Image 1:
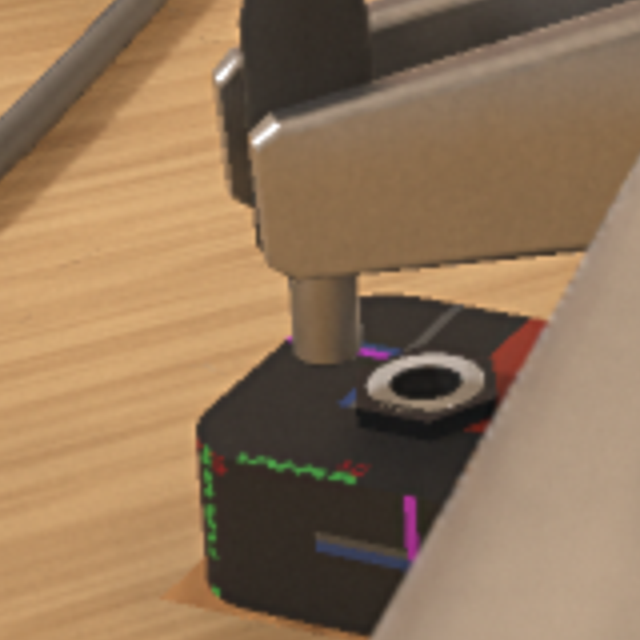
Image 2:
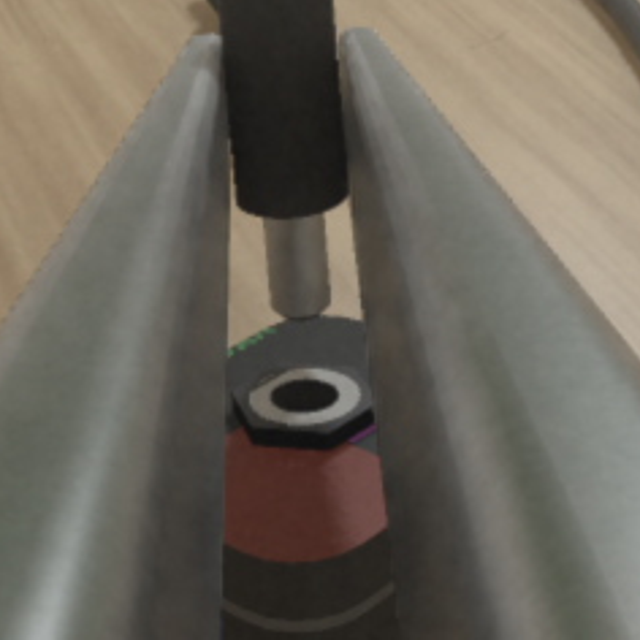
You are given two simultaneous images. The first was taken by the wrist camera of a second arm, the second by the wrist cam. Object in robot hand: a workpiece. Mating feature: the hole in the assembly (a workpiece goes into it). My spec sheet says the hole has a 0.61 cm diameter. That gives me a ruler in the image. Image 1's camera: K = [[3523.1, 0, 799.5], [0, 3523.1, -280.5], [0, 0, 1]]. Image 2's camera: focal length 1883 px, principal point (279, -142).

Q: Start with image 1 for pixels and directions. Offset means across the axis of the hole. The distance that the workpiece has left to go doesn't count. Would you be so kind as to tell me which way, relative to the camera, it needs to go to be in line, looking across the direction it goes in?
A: Away from the camera
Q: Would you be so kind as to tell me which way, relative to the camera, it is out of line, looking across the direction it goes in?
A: Toward the camera
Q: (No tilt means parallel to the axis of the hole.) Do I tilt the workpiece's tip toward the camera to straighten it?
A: Yes.
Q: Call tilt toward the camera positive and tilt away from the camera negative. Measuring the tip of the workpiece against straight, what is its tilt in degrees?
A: -2°
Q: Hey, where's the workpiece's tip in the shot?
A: (328, 356)
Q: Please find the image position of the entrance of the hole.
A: (426, 382)
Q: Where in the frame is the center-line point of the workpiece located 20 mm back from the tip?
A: (312, 132)
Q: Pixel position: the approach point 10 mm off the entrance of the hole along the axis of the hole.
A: (419, 272)
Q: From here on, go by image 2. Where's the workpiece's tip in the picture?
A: (301, 311)
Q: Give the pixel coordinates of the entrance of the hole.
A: (304, 396)
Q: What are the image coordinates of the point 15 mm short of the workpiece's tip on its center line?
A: (288, 154)
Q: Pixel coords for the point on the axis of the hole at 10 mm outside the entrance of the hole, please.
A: (299, 288)
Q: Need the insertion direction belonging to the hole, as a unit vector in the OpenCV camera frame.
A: [0.05, 0.97, 0.22]
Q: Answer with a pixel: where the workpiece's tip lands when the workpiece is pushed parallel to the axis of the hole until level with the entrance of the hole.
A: (303, 352)
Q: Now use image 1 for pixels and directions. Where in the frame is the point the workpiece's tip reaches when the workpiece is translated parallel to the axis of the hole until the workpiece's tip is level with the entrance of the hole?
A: (331, 400)
